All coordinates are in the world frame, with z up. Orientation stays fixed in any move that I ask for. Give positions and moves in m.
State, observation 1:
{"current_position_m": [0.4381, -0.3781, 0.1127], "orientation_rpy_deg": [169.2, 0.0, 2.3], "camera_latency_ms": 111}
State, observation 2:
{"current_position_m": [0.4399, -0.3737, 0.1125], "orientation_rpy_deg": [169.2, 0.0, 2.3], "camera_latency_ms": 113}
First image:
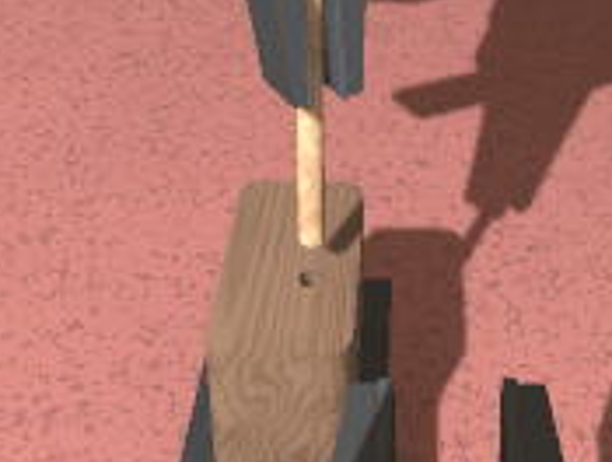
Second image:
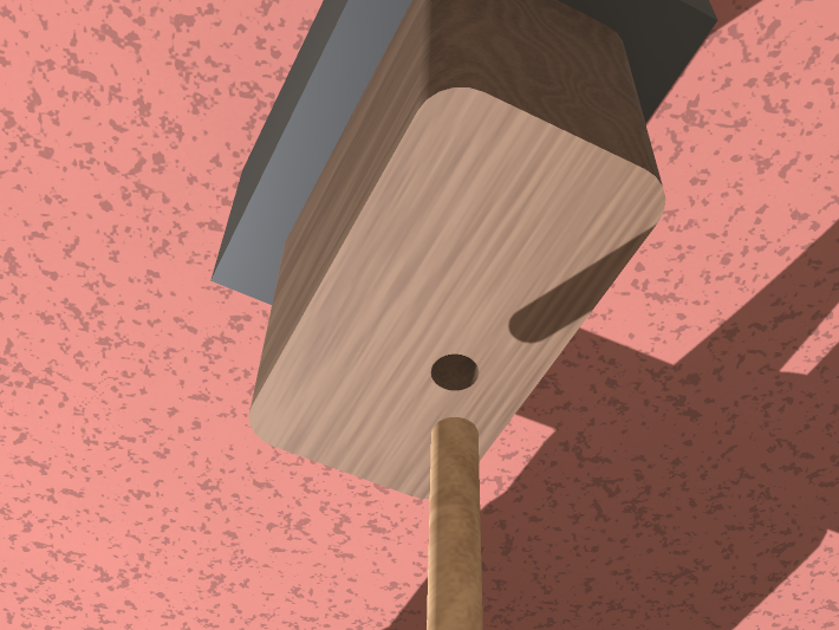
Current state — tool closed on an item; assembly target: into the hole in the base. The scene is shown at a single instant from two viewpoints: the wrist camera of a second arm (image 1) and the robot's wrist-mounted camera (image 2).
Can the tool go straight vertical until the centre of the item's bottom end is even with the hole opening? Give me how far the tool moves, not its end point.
[0.0000, 0.0000, -0.0107]

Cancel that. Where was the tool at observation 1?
[0.4381, -0.3781, 0.1127]

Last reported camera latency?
113 ms
